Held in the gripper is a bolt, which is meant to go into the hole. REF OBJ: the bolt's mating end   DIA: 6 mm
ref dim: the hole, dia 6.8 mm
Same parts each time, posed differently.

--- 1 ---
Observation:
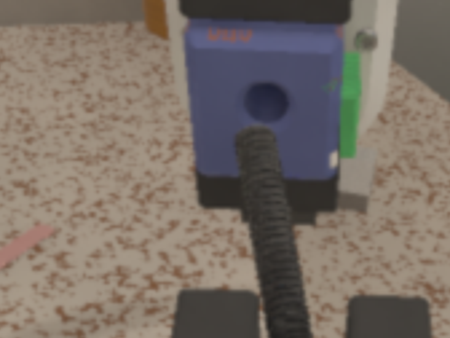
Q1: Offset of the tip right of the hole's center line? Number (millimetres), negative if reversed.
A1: -1

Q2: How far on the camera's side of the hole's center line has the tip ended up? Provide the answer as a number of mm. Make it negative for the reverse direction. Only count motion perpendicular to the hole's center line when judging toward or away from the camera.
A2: +4

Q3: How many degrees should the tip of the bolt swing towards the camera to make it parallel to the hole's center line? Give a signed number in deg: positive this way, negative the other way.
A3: -17.3
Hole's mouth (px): (265, 108)

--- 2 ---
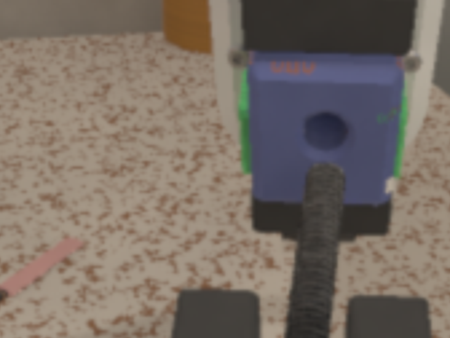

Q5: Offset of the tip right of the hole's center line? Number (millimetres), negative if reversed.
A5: 0

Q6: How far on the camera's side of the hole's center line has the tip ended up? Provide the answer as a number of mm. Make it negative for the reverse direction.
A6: 0

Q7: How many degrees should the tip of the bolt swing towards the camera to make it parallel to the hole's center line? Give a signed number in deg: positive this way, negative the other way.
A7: -5.2
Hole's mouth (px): (325, 136)

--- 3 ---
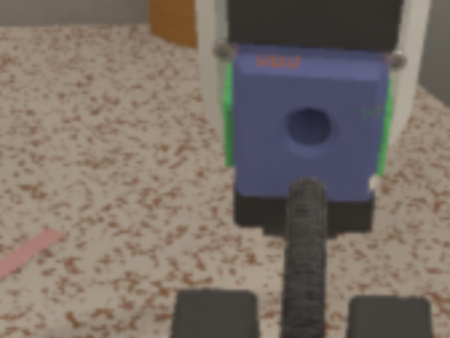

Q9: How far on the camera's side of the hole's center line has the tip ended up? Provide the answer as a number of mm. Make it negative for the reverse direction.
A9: -4

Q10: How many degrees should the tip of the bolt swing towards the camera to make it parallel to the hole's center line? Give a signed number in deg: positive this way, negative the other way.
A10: 0.0
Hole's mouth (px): (309, 132)

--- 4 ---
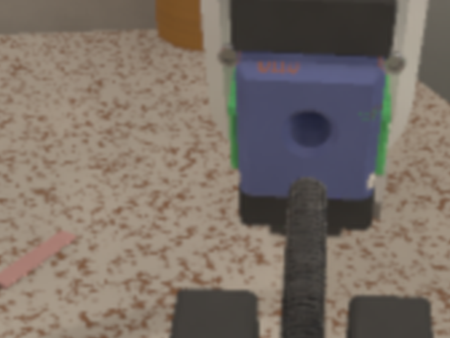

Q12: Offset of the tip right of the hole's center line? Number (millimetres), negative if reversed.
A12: 0

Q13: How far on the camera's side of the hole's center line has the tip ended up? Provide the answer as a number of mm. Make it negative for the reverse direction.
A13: 0

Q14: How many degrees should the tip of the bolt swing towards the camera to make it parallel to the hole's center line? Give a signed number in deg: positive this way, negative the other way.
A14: 0.0
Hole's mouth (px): (309, 134)

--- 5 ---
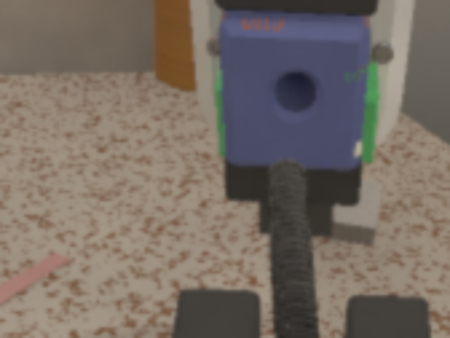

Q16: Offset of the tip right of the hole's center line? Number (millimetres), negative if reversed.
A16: -1

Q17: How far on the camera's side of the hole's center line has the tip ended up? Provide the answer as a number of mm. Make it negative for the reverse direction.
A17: -3

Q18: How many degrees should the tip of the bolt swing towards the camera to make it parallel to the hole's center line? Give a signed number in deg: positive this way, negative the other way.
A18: -9.3
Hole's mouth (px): (295, 96)

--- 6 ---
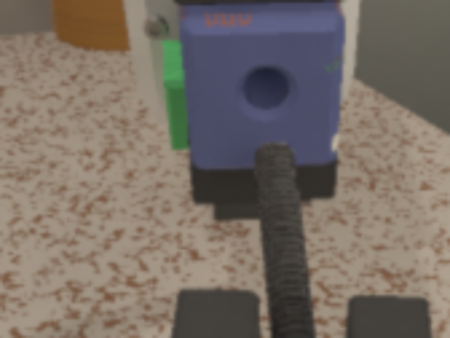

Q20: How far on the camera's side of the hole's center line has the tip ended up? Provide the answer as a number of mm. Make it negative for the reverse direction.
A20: -4

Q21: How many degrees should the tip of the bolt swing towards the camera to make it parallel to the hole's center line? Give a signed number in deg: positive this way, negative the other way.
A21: -11.7
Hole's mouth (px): (266, 93)

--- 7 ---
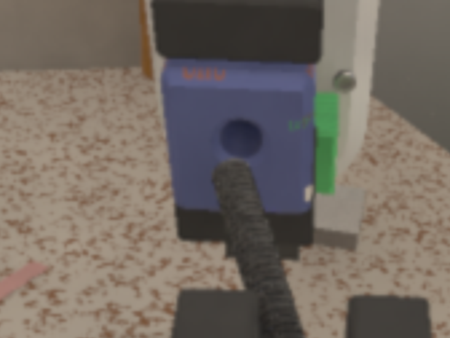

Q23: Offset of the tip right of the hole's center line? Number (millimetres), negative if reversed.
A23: -1

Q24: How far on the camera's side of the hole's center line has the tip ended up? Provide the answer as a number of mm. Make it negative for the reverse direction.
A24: +2

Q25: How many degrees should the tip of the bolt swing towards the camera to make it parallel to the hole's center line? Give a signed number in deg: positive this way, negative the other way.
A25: -7.4
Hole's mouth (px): (240, 143)

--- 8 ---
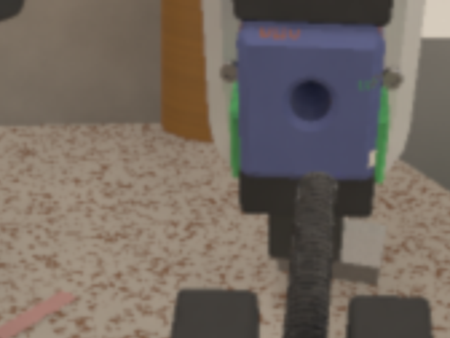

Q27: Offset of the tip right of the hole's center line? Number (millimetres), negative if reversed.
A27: +1

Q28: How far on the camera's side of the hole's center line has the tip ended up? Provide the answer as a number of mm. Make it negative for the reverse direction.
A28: -4

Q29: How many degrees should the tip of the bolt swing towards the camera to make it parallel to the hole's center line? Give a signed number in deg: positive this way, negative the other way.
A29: -9.9
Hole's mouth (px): (310, 104)
